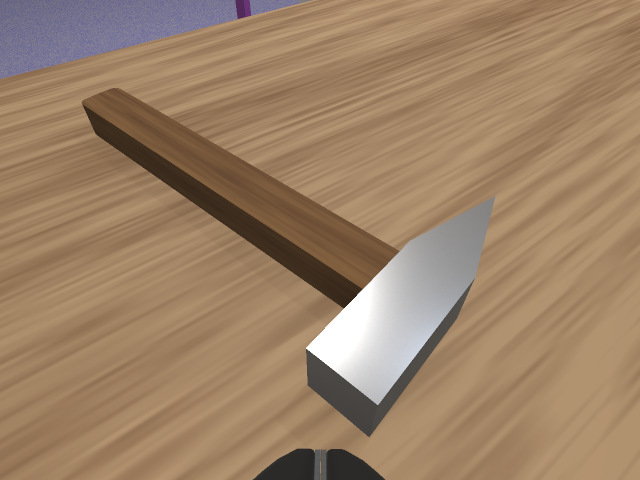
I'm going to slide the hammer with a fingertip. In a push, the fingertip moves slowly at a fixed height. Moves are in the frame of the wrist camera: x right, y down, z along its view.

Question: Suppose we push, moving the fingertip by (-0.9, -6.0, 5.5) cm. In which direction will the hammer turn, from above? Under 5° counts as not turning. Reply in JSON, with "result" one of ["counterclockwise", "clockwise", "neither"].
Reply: {"result": "clockwise"}

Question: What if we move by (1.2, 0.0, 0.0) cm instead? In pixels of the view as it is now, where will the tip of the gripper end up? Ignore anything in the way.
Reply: (362, 464)
